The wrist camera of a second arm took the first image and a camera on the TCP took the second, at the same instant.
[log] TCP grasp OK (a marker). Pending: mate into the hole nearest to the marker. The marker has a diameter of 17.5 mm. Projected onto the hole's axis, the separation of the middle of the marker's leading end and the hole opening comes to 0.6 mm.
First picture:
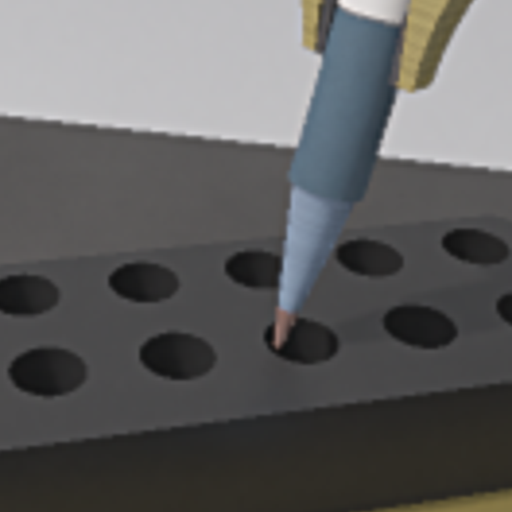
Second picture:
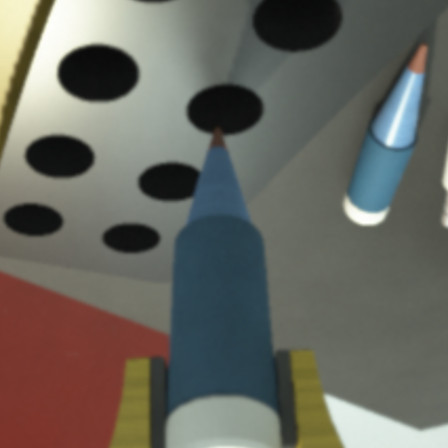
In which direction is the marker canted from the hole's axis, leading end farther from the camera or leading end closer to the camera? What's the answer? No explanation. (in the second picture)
Farther
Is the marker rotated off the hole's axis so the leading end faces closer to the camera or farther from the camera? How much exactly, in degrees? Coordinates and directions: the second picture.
15.1 degrees farther
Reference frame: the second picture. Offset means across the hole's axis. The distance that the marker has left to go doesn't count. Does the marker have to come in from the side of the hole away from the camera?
Yes
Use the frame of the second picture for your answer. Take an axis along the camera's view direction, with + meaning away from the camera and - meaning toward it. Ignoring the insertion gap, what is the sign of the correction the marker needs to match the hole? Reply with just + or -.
-
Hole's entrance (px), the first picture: (301, 340)
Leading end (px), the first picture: (277, 345)
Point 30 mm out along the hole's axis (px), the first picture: (318, 233)
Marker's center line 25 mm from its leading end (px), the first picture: (307, 249)
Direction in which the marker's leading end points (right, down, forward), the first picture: [-0.21, 0.89, 0.41]
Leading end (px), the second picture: (217, 131)
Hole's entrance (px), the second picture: (225, 110)
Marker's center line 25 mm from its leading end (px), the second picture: (218, 197)
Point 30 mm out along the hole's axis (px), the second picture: (231, 217)
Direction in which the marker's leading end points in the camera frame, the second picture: [-0.04, -0.83, 0.55]
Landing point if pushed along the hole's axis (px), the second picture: (217, 129)
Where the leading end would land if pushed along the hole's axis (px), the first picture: (277, 347)
